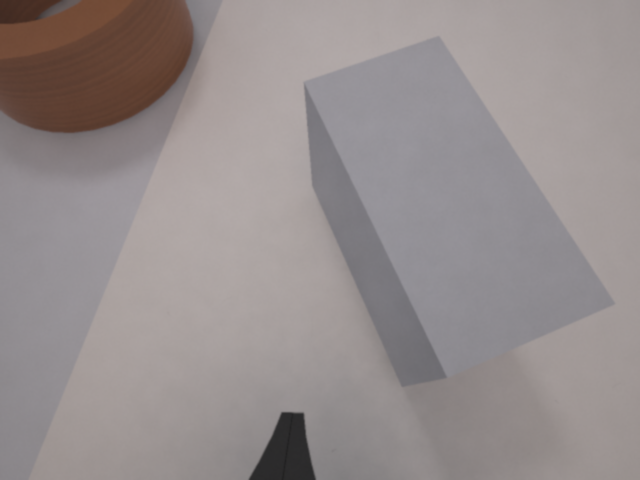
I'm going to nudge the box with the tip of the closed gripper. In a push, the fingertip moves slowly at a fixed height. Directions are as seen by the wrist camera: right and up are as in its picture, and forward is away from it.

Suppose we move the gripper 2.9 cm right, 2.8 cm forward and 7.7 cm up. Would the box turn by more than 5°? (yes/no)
yes

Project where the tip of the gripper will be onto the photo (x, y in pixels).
[382, 160]

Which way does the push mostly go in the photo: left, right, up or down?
up

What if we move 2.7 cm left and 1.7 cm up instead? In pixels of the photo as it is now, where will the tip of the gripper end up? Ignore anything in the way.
[193, 359]
